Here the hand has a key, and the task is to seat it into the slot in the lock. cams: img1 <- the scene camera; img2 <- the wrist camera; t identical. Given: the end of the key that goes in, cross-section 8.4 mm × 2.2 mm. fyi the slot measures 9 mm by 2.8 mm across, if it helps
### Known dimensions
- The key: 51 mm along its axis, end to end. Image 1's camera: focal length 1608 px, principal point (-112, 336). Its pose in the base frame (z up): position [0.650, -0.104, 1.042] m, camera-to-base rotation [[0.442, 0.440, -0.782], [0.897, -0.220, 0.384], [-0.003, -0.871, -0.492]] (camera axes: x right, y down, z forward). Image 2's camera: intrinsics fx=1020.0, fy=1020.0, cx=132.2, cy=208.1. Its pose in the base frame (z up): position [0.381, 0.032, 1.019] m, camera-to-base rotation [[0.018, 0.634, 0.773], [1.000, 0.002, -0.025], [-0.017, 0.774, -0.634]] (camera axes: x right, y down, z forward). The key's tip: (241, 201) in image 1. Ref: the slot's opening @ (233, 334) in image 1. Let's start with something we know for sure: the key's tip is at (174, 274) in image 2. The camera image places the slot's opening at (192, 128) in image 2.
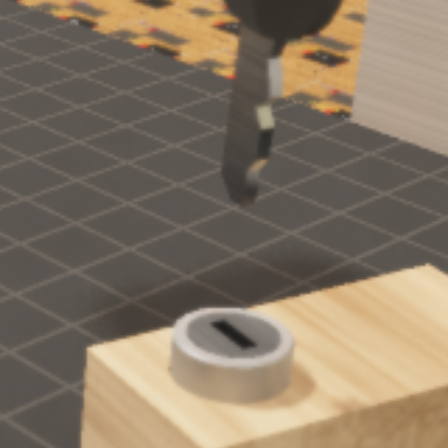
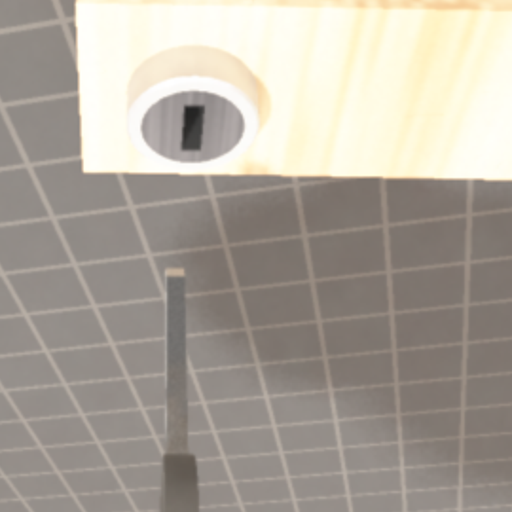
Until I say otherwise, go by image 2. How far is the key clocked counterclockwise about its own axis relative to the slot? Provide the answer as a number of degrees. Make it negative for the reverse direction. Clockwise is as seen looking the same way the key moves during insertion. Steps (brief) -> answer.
Across its leading end, its midline runs from (165, 274) to (183, 274)
Matched to the slot, that would run from (165, 274) to (183, 274)
So it's rolled about 0°
Answer: 0
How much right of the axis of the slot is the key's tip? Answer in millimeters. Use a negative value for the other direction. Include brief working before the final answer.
Leading end at (174, 274), slot at (192, 128)
Gap along the axis ≈ 23.4 mm
Pushed straight in, it lands at (172, 136)
Its miss has a component of 20.2 px left
Scale that way ≈ 7.27 px/mm
Offset = 20.2 / 7.27 = 2.8 mm
Answer: -2.8
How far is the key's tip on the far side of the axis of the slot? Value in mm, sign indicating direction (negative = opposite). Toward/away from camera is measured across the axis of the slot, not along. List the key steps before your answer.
Image 2: leading end at (174, 274), slot at (192, 128)
Image 1: leading end at (241, 201), slot at (233, 334)
Let g be the gap along the axis, d the offset away from image 2's camera, and s the offset to the right in image 2
s ≈ -2.8 mm
In image 2 it looks 18.0 mm out along the axis: 0.72 g + 0.69 d + 0.01 s = 18.0
In image 1 it looks 19.0 mm out along the axis: 0.88 g - 0.36 d + 0.32 s = 19.0
Solving: g = 23.3 mm, d = 1.8 mm
Answer: 1.8
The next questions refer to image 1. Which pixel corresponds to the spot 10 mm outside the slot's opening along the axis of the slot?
(240, 276)
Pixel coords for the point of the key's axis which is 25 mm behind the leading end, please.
(265, 35)
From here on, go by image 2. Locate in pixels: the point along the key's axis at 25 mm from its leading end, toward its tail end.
(176, 465)
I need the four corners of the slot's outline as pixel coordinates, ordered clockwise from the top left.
(183, 104), (205, 105), (200, 150), (180, 150)
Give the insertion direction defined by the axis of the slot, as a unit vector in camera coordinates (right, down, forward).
[0.02, -0.77, 0.63]
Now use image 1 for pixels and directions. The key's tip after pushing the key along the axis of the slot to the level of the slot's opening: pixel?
(225, 343)
